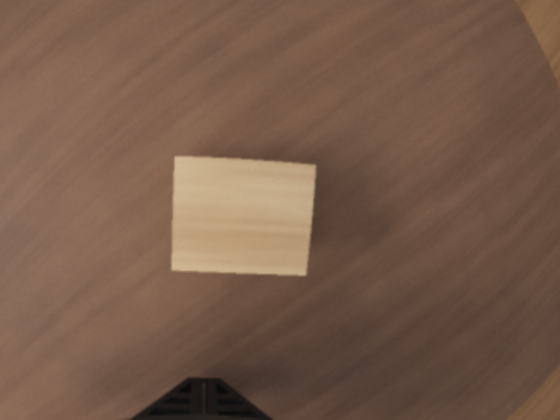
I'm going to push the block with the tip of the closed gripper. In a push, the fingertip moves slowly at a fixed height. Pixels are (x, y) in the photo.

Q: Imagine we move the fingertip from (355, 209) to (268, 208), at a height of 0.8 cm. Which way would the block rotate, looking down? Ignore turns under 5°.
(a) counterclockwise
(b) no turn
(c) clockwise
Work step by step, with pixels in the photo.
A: In the photo, it goes mostly left.
The center of mass is at (238, 211).
The push's line passes through the center of mass.
Pushing left, through the center of mass, slides it with almost no turn.
Answer: b
